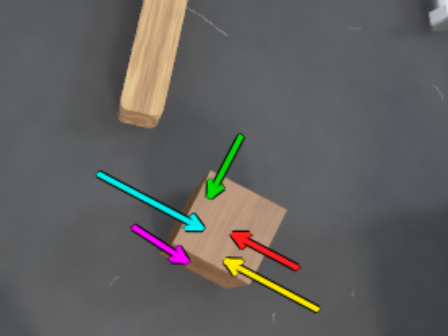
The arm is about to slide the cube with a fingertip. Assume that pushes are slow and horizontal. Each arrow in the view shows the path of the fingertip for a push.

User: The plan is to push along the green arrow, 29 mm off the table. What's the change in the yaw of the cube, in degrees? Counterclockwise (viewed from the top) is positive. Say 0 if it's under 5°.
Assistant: 27
